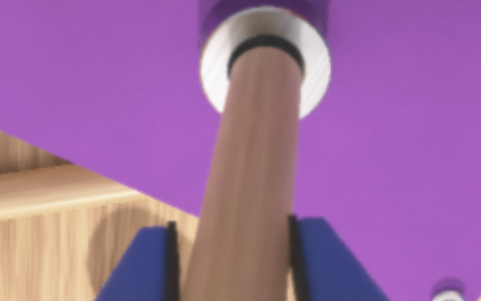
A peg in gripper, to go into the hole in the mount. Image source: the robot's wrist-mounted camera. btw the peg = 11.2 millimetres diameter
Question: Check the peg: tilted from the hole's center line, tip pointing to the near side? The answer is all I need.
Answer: no
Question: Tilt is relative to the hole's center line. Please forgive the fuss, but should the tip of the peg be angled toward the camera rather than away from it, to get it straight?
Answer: Yes
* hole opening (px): [266, 71]
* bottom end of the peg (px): [266, 80]
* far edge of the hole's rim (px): [270, 104]
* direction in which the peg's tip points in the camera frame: [0.02, -0.49, 0.87]
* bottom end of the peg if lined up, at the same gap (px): [267, 79]
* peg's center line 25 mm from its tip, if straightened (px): [276, 158]
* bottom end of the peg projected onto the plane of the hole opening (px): [265, 71]
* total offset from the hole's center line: 0.3 mm
